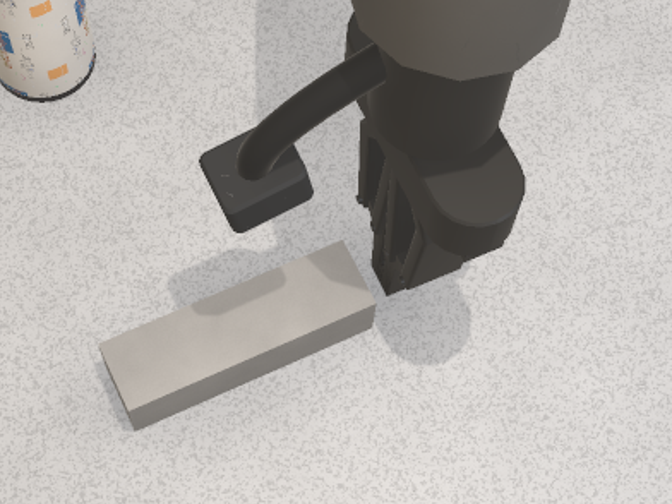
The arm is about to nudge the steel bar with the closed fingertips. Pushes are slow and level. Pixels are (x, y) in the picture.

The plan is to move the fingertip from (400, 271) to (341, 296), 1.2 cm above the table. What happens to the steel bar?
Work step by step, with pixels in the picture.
In the picture, it goes mostly left.
The center of mass is at (238, 335).
The push's line passes through the center of mass.
Pushing left, through the center of mass, slides it with almost no turn.
Answer: It slides along with almost no turn.
